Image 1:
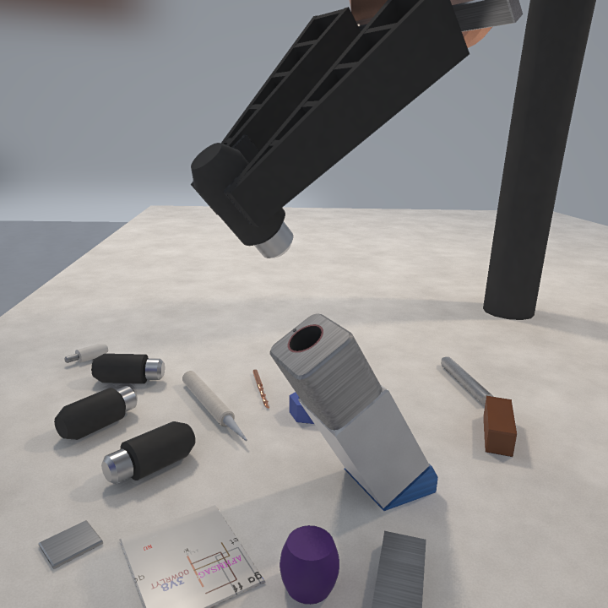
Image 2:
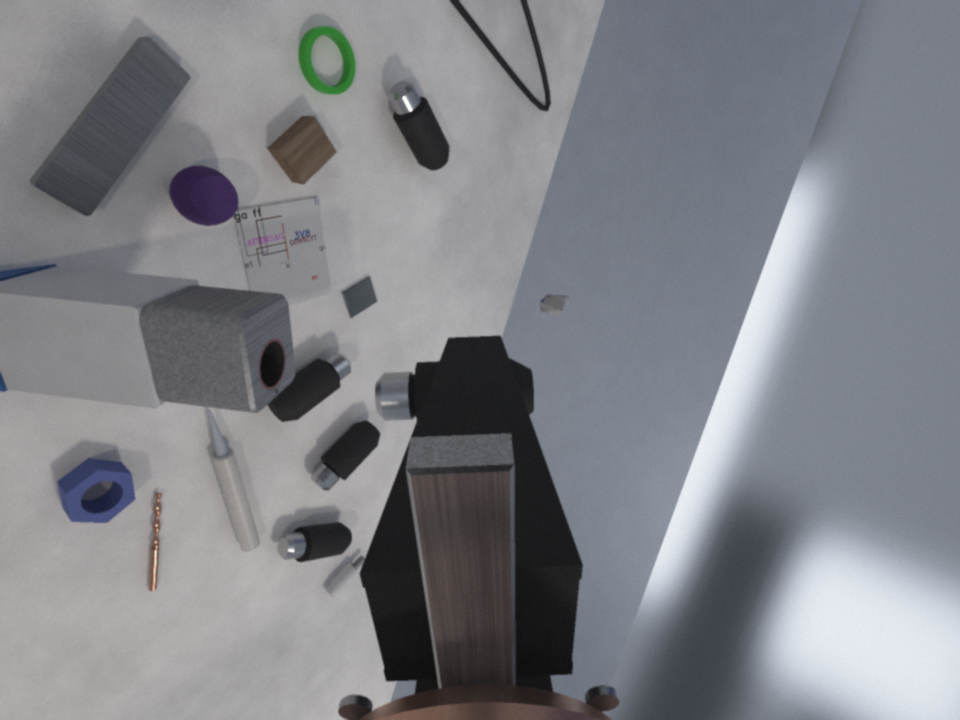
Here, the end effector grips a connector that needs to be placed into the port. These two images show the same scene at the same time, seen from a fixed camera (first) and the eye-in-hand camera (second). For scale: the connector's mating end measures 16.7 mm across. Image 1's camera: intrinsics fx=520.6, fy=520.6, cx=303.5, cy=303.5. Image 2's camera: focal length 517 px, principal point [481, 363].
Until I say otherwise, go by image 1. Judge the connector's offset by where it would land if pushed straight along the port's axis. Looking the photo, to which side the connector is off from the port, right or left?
Right
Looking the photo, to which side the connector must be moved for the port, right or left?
Left
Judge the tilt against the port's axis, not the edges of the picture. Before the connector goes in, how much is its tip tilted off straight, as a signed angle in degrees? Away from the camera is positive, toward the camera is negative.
+7°
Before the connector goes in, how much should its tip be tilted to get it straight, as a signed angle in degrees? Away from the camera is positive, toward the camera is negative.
-7°
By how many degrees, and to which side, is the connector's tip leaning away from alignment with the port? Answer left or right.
8 degrees, right
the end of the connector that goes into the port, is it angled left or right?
right
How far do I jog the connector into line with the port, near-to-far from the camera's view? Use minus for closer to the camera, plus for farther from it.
-4.3 mm
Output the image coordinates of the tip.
[280, 248]
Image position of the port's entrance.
[305, 338]
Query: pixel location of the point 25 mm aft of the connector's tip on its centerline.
[248, 207]
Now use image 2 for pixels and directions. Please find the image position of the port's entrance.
[272, 364]
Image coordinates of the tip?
[378, 396]
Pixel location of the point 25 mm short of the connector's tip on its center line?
[450, 393]
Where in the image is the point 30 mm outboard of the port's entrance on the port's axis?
[349, 372]
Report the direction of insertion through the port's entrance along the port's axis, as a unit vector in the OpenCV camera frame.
[-0.99, -0.11, 0.11]
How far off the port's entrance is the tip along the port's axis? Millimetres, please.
45.4 mm
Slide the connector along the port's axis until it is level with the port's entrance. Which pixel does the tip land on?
[255, 382]
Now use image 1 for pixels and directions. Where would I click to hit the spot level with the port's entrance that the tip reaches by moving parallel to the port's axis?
[323, 321]
